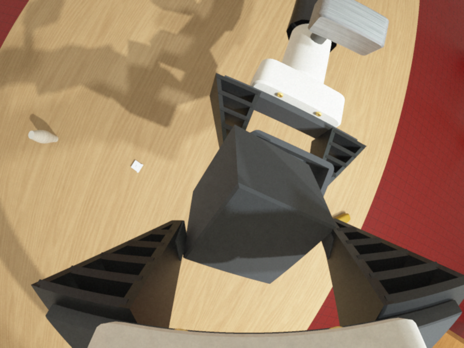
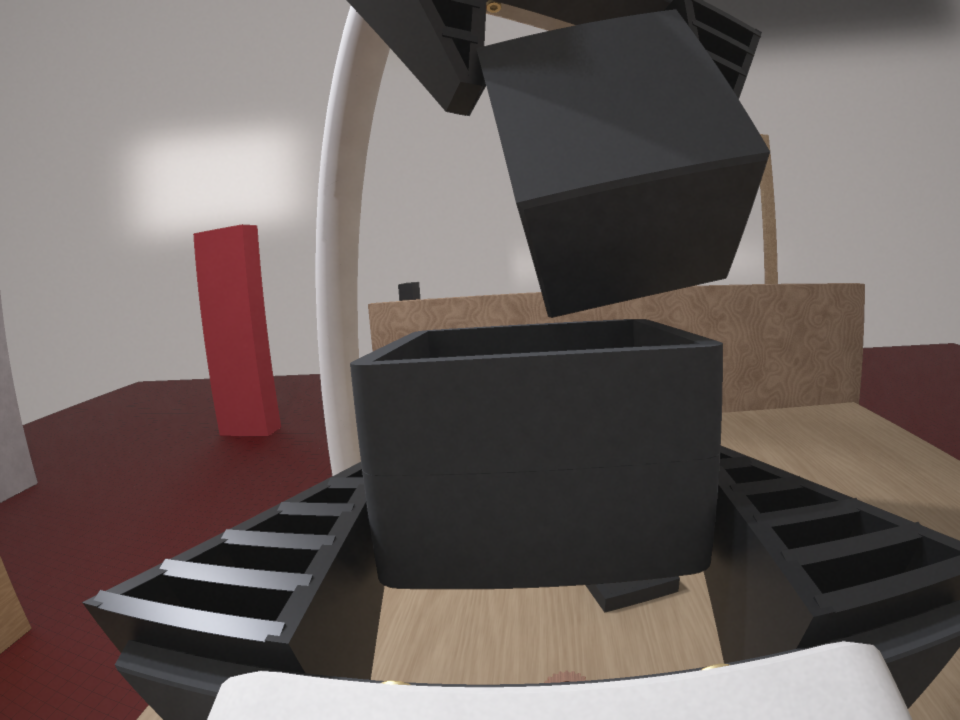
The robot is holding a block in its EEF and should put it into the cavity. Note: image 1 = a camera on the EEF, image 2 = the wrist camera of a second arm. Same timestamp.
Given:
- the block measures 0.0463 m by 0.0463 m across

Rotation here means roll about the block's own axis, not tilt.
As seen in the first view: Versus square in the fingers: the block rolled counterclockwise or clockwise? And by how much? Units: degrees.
Clockwise, 33°
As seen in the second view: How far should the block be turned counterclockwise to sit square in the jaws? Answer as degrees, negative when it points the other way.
-33
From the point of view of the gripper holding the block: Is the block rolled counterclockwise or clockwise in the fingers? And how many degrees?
Clockwise, 33°
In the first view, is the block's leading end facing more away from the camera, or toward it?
Away
